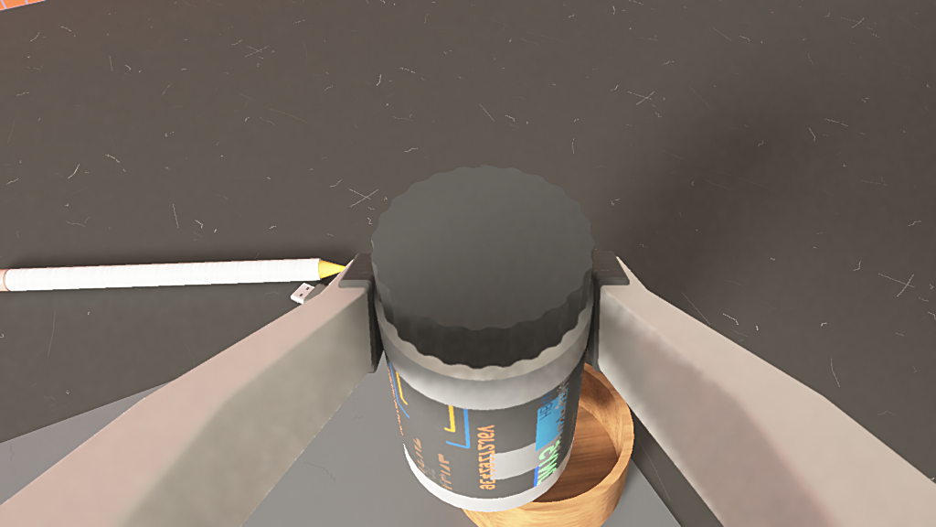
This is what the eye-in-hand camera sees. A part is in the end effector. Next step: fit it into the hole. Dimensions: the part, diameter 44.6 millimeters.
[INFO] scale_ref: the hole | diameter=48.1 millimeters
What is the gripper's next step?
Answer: Tilt the part's rear end 5 deg away from the camera, pivoting on its lower end. Move the part 13.6 mm right and 9.6 mm away from the camera. Then slide it straight in.
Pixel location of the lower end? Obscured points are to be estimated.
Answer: [488, 433]
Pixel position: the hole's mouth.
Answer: [538, 423]
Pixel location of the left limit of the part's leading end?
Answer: [412, 431]
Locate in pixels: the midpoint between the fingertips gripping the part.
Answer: [485, 294]
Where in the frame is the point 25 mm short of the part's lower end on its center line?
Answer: [486, 382]
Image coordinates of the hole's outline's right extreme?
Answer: [624, 426]
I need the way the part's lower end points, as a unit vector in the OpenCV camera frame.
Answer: [0.03, 0.66, 0.75]
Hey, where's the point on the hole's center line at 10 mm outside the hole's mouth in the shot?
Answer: [539, 402]
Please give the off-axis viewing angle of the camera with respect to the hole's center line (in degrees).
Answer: 34
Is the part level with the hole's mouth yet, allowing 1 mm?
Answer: No
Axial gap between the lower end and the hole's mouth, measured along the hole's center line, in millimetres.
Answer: 9.2 mm
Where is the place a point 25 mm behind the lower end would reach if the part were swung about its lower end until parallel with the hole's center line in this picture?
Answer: [486, 375]
